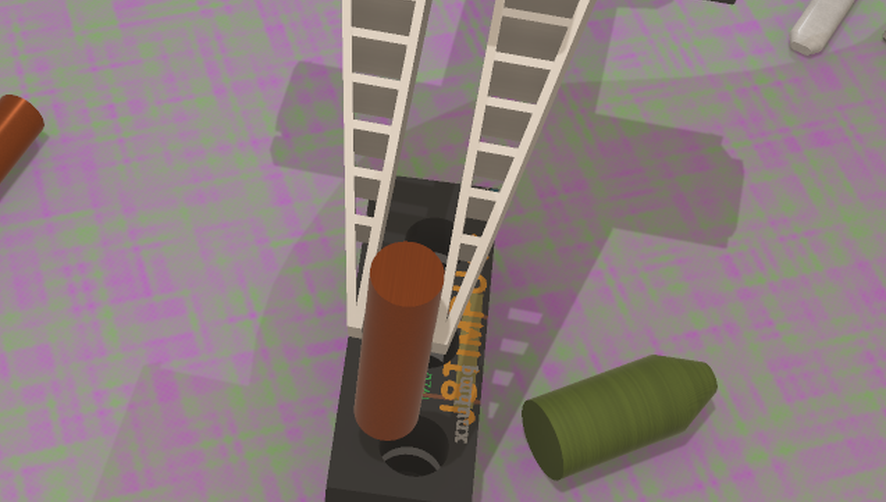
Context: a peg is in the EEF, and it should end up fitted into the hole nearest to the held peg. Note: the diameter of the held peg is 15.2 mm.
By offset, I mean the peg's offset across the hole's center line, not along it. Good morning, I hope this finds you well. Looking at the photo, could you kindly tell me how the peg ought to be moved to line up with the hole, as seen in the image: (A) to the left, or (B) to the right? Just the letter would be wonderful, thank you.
B

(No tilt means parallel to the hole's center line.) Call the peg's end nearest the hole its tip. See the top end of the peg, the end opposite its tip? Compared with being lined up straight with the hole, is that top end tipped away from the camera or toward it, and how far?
Toward the camera, 6.4 degrees.
